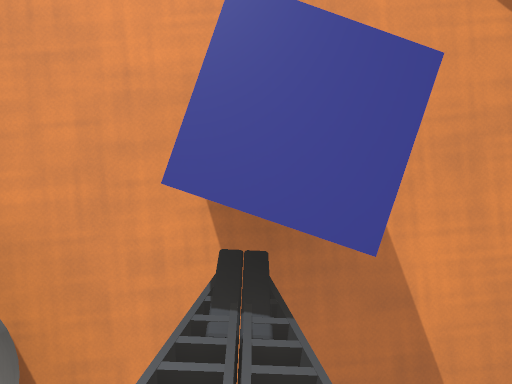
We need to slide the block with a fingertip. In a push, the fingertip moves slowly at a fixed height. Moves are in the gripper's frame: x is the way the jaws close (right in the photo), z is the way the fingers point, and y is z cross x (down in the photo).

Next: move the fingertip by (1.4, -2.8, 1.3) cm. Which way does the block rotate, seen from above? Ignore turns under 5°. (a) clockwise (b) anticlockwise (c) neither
b
